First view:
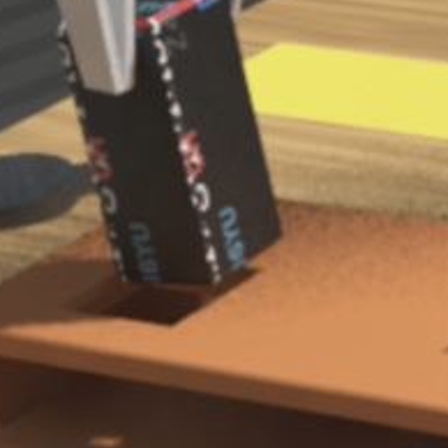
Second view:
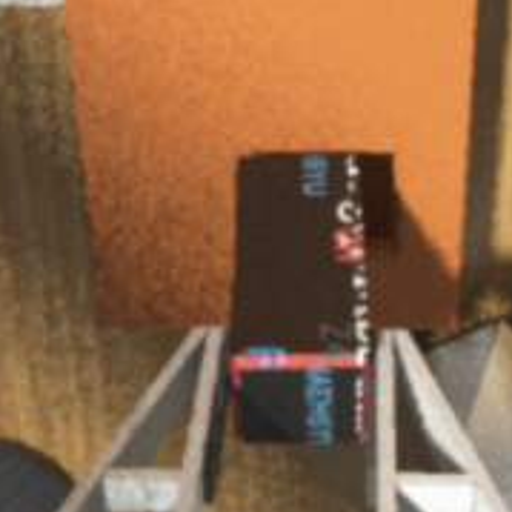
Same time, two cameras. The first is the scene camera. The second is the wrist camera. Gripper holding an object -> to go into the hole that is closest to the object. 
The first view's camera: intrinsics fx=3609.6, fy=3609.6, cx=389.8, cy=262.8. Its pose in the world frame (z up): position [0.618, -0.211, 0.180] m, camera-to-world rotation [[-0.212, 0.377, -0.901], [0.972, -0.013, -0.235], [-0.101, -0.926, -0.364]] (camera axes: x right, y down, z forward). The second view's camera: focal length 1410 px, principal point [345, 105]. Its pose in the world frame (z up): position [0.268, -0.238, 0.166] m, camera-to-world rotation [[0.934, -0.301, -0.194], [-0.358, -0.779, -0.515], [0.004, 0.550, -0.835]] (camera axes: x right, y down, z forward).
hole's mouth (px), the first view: [156, 291]
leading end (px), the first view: [202, 263]
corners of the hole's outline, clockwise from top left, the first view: [67, 306], [144, 260], [245, 276], [169, 323]
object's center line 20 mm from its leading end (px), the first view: [165, 110]
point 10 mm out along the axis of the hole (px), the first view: [146, 215]
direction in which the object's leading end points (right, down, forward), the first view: [0.21, 0.92, 0.33]
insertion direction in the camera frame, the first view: [0.10, 0.93, 0.36]
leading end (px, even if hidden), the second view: [298, 193]
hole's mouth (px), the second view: [334, 206]
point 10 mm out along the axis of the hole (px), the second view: [333, 255]
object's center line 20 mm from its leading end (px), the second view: [299, 310]
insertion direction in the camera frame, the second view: [0.00, -0.55, 0.84]
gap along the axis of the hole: 2.4 mm
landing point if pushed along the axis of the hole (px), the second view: [298, 182]
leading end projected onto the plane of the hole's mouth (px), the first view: [205, 281]
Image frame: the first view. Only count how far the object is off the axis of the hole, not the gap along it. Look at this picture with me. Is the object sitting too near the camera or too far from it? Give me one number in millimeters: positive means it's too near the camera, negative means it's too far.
-1.0 mm
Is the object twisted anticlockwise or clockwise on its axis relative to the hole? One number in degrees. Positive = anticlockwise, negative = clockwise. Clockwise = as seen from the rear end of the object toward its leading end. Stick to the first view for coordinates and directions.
0.0
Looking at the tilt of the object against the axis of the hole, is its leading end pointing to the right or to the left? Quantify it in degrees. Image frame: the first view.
5.9° right
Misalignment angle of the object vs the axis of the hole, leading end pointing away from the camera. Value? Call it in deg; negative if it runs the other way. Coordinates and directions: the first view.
-2.6
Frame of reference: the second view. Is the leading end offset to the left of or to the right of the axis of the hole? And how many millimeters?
4.7 mm left
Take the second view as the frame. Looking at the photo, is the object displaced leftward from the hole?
Yes
